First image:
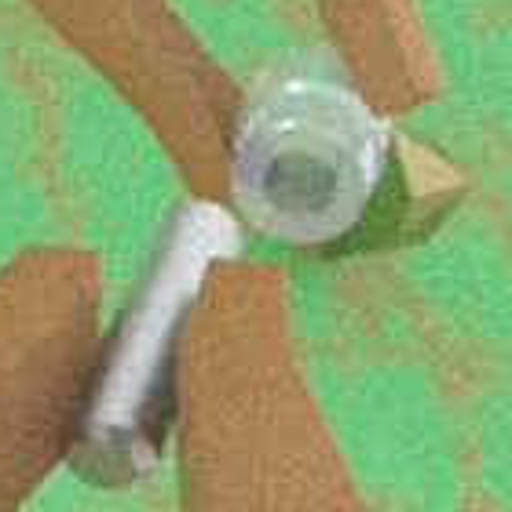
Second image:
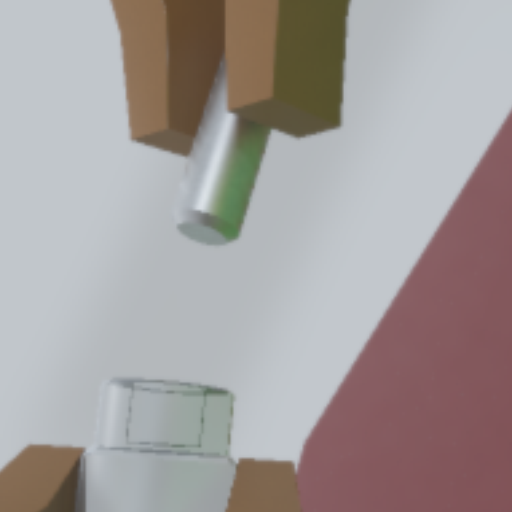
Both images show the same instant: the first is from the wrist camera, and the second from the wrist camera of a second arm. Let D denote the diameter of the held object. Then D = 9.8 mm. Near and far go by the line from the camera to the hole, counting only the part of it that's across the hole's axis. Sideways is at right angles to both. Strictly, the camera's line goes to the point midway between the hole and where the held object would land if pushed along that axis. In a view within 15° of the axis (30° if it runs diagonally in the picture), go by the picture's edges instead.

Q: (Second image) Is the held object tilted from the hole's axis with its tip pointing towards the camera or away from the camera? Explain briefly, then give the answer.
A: Tip at [202, 234]
10 mm back along its center line: [222, 170]
If it were straight, that would be at [209, 165]
The difference has a component of 2.0 px away from the camera
At about 2.42 px/mm, that's 2.0 / 2.42 = 0.8 mm
Its tail end leans asin(0.8 / 10) = 5° that way, so its tip points towards the camera
Final answer: Towards
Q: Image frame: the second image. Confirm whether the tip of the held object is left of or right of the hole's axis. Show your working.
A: Tip at [202, 234], hole at [169, 387]
Gap along the axis ≈ 20.2 mm
Pushed straight in, it lands at [186, 381]
Its miss has a component of 16.6 px right
Scale that way ≈ 7.44 px/mm
Offset = 16.6 / 7.44 = 2.2 mm
Final answer: Right
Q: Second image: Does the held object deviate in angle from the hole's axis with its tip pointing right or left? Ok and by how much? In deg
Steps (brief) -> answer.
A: Tip at [202, 234]
10 mm back along its center line: [222, 170]
If it were straight, that would be at [209, 165]
The difference has a component of 13.7 px right
At about 7.31 px/mm, that's 13.7 / 7.31 = 1.9 mm
Its tail end leans asin(1.9 / 10) = 11° that way, so its tip points left
Final answer: 11° left
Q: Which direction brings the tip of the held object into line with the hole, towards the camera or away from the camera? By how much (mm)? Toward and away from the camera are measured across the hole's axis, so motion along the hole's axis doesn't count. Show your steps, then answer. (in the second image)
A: The second image: tip at [202, 234], hole at [169, 387]
The first image: tip at [202, 225], hole at [298, 185]
Let g be the gap along the axis, d the offset away from the second image's camera, and s the offset to the right in the second image
s ≈ 2.2 mm
In the second image it looks 21.1 mm out along the axis: 1.0 g - 0.1 d = 21.1
In the first image it looks -9.4 mm across the axis (right is positive): 0.84 d - 0.54 s = -9.4
Solving: g = 20.1 mm, d = -9.8 mm
Final answer: 9.8 mm away
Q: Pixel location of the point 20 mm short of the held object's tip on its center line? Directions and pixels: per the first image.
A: [148, 353]
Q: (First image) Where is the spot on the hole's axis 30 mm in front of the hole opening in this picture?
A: [261, 316]
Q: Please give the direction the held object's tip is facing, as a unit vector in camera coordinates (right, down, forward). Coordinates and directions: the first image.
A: [0.09, -0.58, 0.81]
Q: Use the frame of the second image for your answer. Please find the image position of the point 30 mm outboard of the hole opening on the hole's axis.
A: [191, 186]
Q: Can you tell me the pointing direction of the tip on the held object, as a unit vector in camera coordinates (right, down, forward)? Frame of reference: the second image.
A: [-0.22, 0.93, -0.30]
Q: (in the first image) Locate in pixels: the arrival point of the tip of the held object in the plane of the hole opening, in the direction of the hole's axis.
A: [235, 145]
